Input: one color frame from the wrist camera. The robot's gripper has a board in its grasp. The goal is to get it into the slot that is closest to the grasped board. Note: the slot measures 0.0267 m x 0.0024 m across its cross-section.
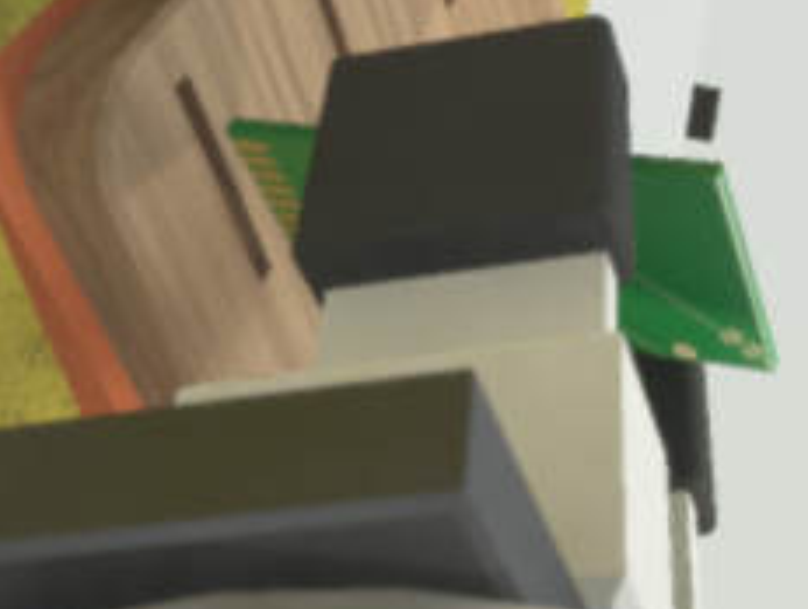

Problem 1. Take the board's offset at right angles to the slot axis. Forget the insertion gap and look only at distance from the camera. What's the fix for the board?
Move it away from the camera.
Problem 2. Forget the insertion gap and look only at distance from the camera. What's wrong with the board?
Too close to the camera.
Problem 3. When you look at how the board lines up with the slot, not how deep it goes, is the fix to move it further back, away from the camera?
Yes
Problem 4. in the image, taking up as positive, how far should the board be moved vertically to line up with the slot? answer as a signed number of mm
+2 mm
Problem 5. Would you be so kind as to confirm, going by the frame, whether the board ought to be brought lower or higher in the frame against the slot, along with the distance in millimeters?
Higher, 2 mm
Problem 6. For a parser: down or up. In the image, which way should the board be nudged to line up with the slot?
up
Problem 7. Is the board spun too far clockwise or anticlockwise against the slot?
anticlockwise
